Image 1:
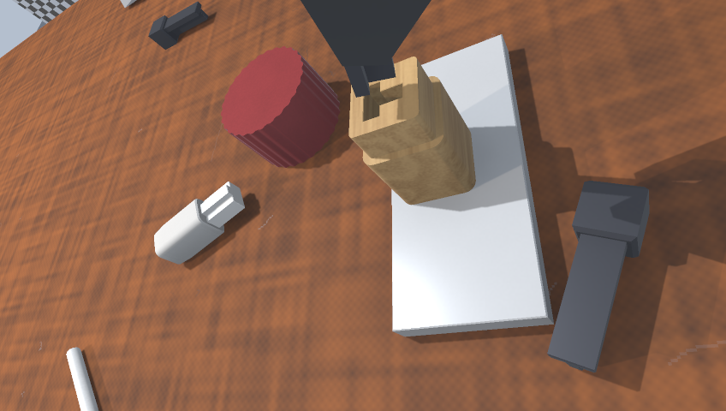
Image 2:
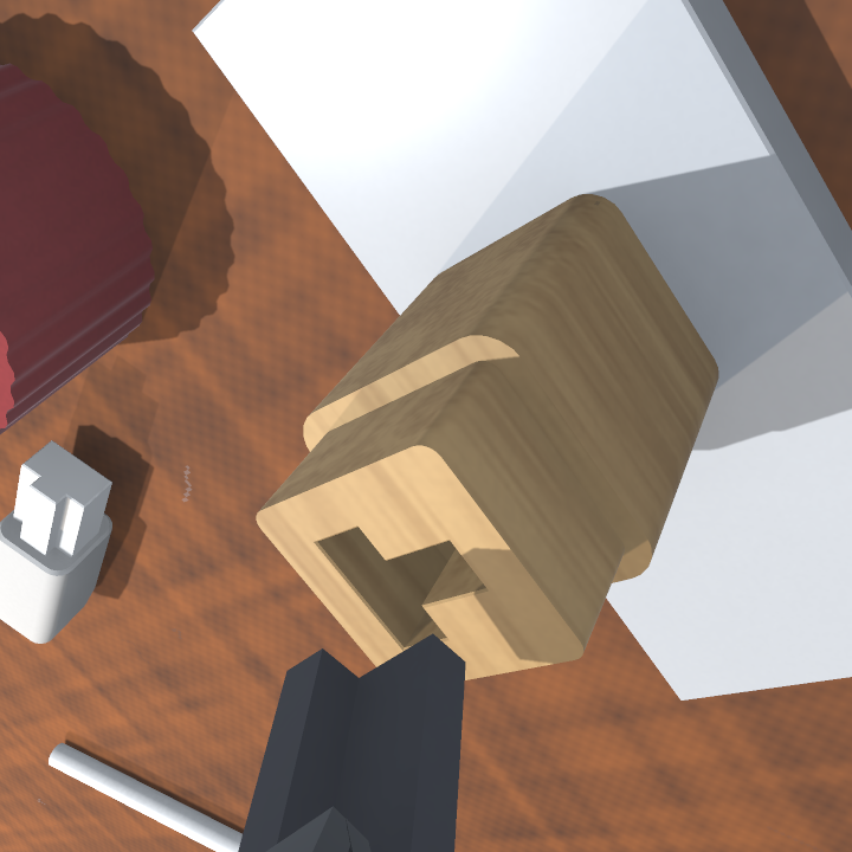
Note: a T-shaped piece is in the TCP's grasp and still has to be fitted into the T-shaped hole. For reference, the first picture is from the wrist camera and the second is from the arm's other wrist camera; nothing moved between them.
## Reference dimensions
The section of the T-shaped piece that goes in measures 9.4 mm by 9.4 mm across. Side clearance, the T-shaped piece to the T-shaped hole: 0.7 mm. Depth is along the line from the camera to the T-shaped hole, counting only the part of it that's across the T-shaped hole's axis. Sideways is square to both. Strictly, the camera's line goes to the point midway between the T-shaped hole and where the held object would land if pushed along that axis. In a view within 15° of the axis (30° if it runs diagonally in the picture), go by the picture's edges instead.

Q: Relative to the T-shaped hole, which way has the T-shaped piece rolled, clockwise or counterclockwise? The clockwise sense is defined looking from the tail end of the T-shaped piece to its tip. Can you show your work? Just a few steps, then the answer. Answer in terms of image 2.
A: Across its tip, its midline runs from (340, 633) to (443, 719)
Matched to the T-shaped hole, that would run from (344, 631) to (439, 721)
So it's rolled about 4° counterclockwise
So: counterclockwise
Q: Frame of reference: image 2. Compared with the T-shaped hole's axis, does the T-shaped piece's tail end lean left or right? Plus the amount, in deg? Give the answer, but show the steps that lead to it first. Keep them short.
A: Tip at (393, 677)
10 mm back along its center line: (373, 817)
If it were straight, that would be at (313, 813)
The difference has a component of 52.4 px right
At about 18.54 px/mm, that's 52.4 / 18.54 = 2.8 mm
Its tail end leans asin(2.8 / 10) = 16° that way, so its tip points left
So: 16° right
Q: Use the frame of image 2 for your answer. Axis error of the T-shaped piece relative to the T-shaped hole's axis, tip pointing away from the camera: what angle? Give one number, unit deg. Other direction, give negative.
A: 13
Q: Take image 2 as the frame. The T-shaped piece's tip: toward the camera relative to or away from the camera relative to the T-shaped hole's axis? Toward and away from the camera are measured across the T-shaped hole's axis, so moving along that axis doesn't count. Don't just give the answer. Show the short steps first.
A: Image 2: tip at (393, 677), T-shaped hole at (411, 582)
Image 1: tip at (374, 76), T-shaped hole at (382, 97)
Let g be the gap along the axis, d the offset away from image 2's camera, and s the offset to the right in image 2
s ≈ 2.2 mm
In image 2 it looks 5.6 mm out along the axis: 0.79 g + 0.61 d - 0.01 s = 5.6
In image 1 it looks 1.5 mm across the axis (right is positive): -1.0 d + 0.02 s = 1.5
Solving: g = 8.2 mm, d = -1.5 mm
So: toward
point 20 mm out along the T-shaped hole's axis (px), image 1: (338, 40)
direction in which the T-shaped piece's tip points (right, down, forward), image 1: [0.20, 0.32, 0.93]
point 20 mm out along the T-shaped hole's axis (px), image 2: (256, 827)
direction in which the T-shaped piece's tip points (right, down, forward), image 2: [0.08, -0.53, 0.84]
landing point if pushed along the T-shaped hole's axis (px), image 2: (445, 588)
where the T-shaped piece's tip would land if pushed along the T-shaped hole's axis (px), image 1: (391, 97)
